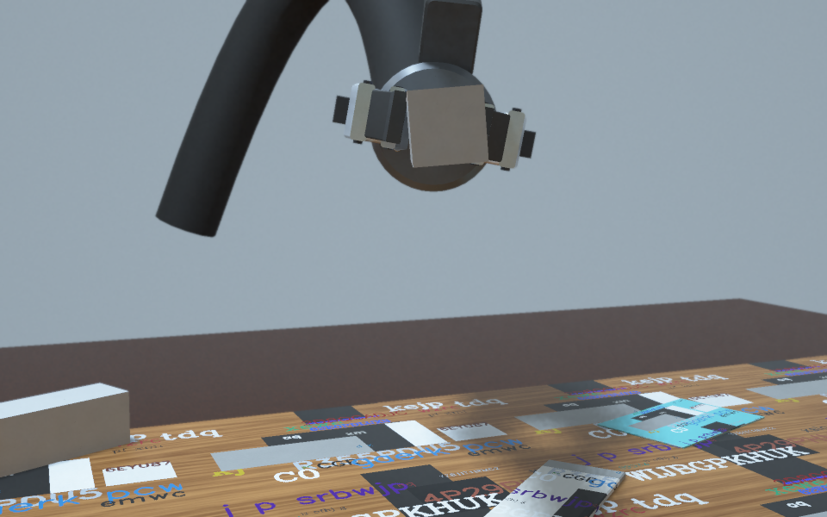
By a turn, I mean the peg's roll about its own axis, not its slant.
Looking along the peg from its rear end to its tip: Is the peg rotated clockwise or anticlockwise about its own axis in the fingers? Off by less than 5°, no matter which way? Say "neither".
Clockwise
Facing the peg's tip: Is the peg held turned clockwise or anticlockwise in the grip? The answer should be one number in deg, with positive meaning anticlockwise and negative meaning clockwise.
14.9
